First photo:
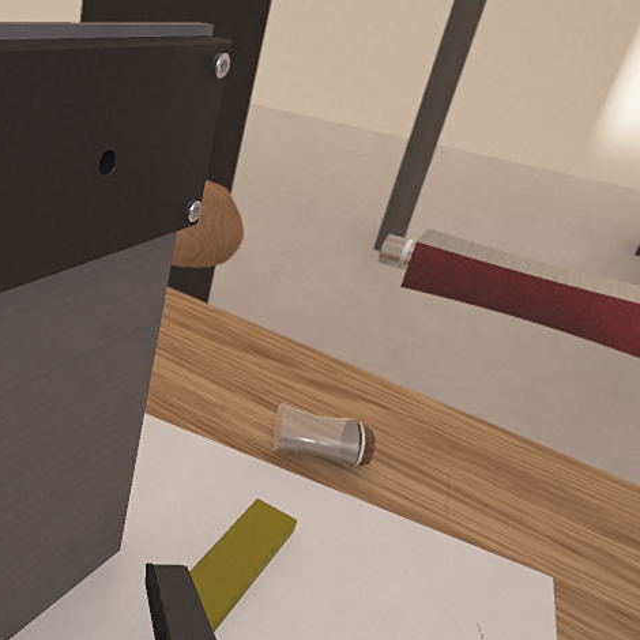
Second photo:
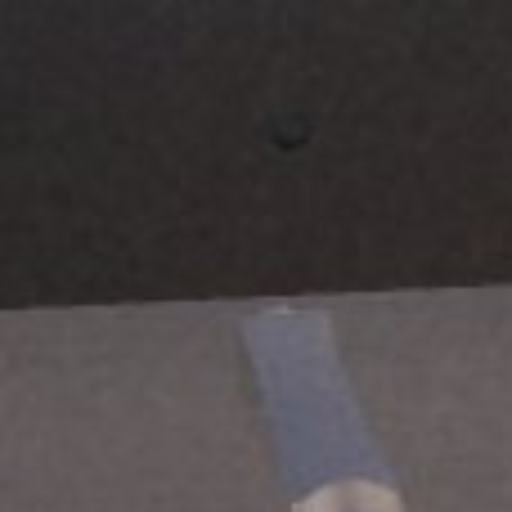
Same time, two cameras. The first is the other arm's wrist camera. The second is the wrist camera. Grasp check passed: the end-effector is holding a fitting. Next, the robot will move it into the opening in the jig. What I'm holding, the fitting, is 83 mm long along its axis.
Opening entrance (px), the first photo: (107, 163)
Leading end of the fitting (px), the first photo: (383, 248)
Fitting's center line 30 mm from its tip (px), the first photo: (601, 310)
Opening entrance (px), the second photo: (289, 133)
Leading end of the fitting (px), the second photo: (275, 328)
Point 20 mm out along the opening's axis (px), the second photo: (294, 189)
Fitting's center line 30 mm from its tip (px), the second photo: (327, 480)
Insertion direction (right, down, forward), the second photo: [-0.12, -0.28, 0.95]
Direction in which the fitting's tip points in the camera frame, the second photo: [-0.24, -0.28, 0.93]
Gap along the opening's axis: 61.4 mm
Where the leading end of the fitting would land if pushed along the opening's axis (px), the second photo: (264, 120)
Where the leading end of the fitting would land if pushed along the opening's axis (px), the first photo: (99, 156)

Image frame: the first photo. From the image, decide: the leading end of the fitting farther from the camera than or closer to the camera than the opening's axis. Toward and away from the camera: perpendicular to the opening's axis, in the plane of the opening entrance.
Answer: Closer

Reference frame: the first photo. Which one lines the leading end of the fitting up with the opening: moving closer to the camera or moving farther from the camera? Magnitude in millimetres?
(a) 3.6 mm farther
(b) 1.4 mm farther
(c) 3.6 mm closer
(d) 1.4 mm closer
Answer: a

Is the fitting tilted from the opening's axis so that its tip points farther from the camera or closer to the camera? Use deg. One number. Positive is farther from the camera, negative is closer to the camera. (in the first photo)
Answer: -7

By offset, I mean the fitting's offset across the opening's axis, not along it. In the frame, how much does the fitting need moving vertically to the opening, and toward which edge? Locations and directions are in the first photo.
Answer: 0.7 mm, toward the bottom edge

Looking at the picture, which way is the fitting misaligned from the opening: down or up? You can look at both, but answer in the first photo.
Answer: Up

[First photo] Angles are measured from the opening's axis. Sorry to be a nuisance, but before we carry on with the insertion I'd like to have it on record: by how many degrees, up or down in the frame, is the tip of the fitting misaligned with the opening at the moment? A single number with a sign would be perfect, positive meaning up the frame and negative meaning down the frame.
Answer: -2°

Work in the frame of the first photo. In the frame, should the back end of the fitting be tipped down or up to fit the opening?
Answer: down
